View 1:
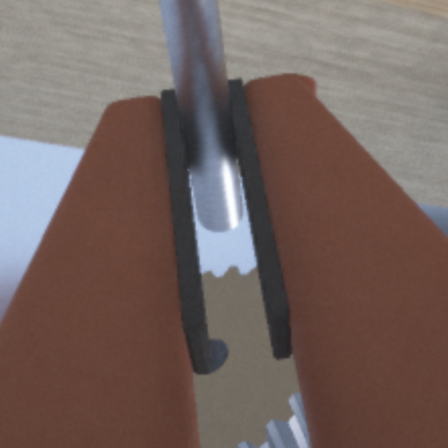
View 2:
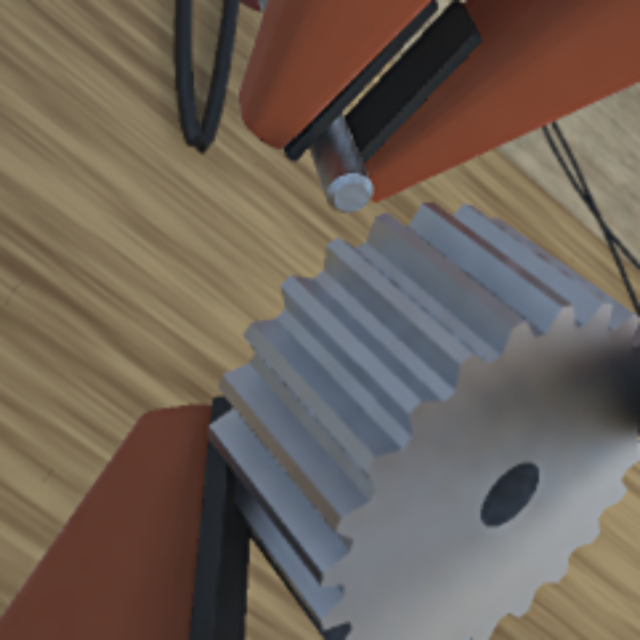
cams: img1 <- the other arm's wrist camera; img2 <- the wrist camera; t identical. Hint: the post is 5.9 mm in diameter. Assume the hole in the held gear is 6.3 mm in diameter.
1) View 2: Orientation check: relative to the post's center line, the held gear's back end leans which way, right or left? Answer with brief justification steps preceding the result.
Leading end at (387, 374)
10 mm back along its center line: (452, 437)
If it were straight, that would be at (415, 457)
The difference has a component of 40.6 px right
At about 11.64 px/mm, that's 40.6 / 11.64 = 3.5 mm
Its back end leans asin(3.5 / 10) = 20° that way, so its leading end points left
Answer: right
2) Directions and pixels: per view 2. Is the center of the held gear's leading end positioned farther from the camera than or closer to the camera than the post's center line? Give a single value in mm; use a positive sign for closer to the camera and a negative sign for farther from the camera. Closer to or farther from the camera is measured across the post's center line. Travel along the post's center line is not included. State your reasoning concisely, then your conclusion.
View 2: leading end at (387, 374), post at (351, 197)
View 1: leading end at (208, 356), post at (220, 216)
Let g be the gap along the axis, d the offset away from view 2's camera, and s the offset to the right in view 2
s ≈ -2.8 mm
In view 2 it looks 16.7 mm out along the axis: 0.61 g + 0.79 d + 0.01 s = 16.7
In view 1 it looks 19.5 mm out along the axis: 0.6 g - 0.46 d + 0.66 s = 19.5
Solving: g = 32.5 mm, d = -4.0 mm
Answer: 4.0
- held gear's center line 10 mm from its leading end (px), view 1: (230, 402)
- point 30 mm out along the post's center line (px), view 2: (417, 372)
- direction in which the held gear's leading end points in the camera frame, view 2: [-0.63, -0.43, 0.65]
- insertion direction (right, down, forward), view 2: [-0.32, -0.57, 0.76]
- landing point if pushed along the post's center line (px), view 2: (320, 179)
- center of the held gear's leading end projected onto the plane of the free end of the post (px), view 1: (182, 223)
